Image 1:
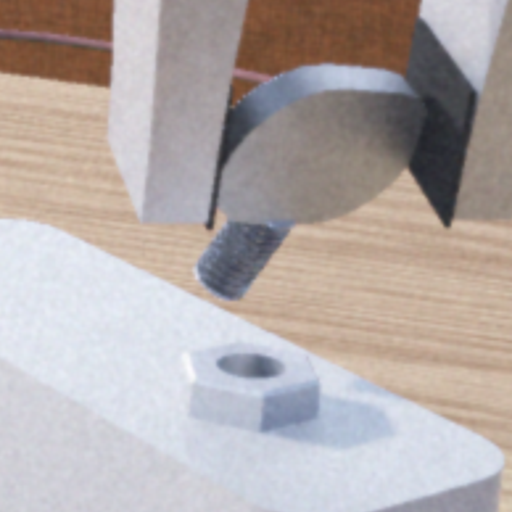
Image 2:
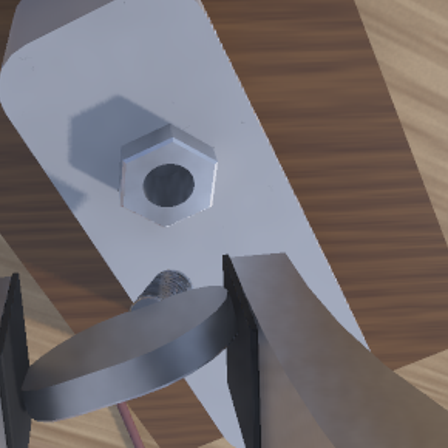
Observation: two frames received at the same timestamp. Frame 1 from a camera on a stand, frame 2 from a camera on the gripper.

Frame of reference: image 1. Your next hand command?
Tilt the gripped workpiece's back end 27° left and 16° away from the camera, pivoting on its tip. Move the gripped workpiece 3.9 mm right and 13.8 mm toward the camera. Then push it straight in.
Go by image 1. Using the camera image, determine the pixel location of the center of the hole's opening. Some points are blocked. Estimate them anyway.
[251, 365]
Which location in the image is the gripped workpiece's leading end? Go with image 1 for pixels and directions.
[218, 281]
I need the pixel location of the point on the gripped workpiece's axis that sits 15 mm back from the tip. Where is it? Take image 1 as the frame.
[296, 173]
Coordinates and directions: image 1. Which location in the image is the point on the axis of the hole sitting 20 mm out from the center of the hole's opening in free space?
[268, 162]
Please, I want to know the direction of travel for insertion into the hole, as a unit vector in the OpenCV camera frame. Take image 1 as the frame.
[-0.10, 0.97, 0.20]
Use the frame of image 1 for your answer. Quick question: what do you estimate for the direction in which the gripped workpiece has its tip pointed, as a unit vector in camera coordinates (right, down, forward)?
[-0.54, 0.75, 0.39]
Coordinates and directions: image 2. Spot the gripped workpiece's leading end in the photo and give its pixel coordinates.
[173, 290]
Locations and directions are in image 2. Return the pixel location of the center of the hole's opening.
[168, 185]
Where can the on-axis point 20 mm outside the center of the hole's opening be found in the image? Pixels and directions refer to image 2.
[190, 295]
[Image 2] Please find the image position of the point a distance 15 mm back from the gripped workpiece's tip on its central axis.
[138, 336]
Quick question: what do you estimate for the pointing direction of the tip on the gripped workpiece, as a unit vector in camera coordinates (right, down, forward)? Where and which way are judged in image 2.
[0.32, -0.07, 0.94]
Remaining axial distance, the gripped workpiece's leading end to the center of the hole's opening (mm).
3.4 mm
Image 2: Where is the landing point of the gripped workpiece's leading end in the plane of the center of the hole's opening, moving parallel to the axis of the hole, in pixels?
[170, 272]
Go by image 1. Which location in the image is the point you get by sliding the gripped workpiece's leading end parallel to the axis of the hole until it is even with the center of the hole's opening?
[215, 314]
